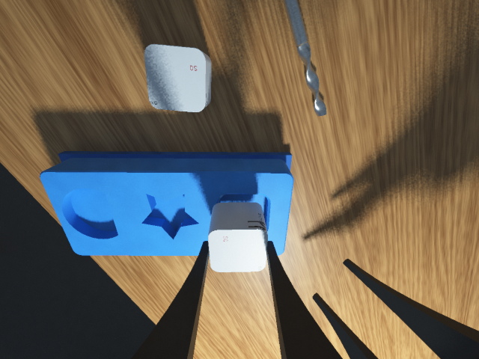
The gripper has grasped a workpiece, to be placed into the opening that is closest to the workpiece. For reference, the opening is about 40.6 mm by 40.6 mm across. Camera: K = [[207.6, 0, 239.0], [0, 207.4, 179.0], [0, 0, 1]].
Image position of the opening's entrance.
(243, 216)

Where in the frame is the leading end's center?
(237, 222)

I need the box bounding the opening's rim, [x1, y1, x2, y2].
[218, 195, 268, 234]

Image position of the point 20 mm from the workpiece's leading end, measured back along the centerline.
(237, 240)

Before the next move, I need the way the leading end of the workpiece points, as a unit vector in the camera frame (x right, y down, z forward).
[-0.02, -0.45, 0.89]

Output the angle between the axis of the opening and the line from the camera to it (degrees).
36

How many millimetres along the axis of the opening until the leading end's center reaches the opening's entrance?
11.5 mm

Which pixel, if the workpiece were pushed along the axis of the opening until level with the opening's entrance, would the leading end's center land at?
(237, 214)

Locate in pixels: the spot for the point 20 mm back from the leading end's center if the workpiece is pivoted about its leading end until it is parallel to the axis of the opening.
(237, 240)

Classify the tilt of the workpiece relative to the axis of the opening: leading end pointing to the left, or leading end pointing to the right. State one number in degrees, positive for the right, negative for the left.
-1

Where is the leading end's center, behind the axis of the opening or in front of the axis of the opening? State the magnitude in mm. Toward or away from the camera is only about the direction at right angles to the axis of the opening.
2.2 mm in front

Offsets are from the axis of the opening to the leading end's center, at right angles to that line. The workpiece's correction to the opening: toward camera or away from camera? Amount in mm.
Away from camera, 2.2 mm.

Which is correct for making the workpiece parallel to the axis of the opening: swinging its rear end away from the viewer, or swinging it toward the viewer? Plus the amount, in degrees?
1 degree toward
